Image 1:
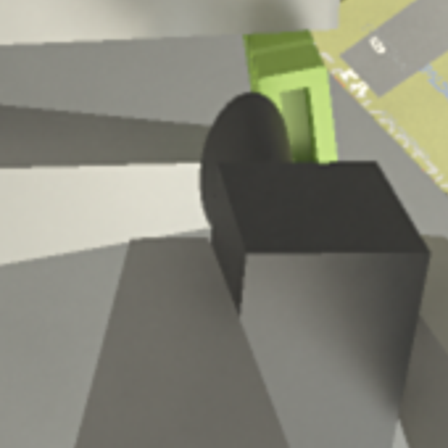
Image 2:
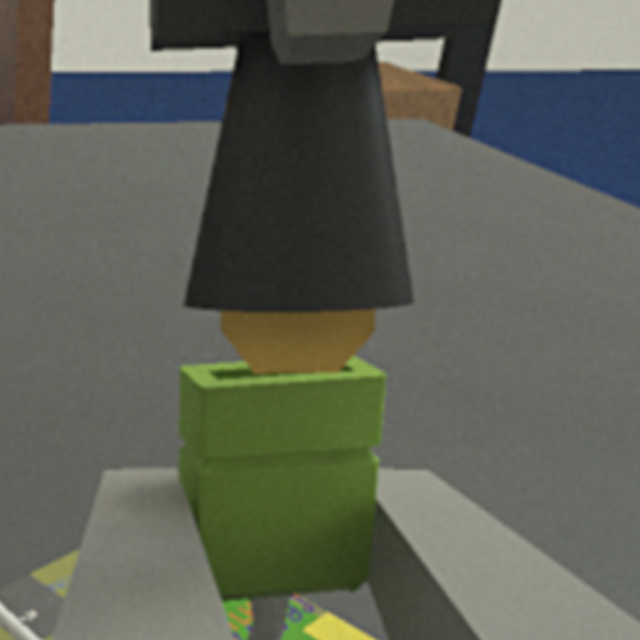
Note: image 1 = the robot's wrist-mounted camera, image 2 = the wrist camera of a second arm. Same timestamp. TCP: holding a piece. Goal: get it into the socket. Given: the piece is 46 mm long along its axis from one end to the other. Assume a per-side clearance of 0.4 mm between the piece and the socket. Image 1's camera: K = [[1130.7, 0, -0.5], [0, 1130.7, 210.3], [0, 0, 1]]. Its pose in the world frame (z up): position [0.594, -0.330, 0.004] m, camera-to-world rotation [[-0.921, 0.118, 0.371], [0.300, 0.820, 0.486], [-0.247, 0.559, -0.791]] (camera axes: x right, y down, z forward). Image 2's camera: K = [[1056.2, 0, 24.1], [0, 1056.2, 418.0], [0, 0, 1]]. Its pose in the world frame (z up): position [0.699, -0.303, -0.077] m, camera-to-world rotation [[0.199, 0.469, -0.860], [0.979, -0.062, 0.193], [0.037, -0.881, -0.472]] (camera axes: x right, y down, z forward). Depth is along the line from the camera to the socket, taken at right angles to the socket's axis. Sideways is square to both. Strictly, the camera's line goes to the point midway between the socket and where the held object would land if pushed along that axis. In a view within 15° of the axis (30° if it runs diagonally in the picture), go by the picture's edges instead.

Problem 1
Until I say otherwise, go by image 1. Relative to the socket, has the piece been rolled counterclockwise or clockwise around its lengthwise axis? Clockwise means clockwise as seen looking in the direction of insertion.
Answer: clockwise
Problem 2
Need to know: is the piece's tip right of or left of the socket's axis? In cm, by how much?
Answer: 0.8 cm left
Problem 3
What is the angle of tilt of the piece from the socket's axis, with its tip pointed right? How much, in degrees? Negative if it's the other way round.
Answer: -3.5
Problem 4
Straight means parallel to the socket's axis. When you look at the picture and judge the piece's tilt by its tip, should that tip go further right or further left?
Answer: The tip should go further right.
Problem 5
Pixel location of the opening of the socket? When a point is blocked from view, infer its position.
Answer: (301, 140)
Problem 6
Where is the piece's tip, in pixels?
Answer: (235, 147)
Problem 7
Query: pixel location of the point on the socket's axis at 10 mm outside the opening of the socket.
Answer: (313, 179)
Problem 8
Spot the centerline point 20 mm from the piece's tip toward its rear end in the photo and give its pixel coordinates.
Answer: (265, 229)
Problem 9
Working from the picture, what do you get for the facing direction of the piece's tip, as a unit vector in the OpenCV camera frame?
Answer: [0.02, -0.50, 0.87]
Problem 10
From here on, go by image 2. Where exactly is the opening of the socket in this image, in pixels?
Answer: (281, 370)
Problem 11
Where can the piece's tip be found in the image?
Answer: (294, 371)
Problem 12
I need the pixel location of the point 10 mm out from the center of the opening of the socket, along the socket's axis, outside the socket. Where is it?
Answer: (285, 271)
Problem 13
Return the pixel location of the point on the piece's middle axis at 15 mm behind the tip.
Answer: (300, 205)
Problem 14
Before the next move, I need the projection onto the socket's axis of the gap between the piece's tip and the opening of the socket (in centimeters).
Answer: 0.2
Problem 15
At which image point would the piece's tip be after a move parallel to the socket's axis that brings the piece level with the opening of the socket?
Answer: (293, 394)
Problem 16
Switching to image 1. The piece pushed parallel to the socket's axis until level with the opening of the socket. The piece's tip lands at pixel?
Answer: (233, 138)
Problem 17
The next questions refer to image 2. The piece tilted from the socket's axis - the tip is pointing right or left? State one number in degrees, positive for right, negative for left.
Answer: 1.1
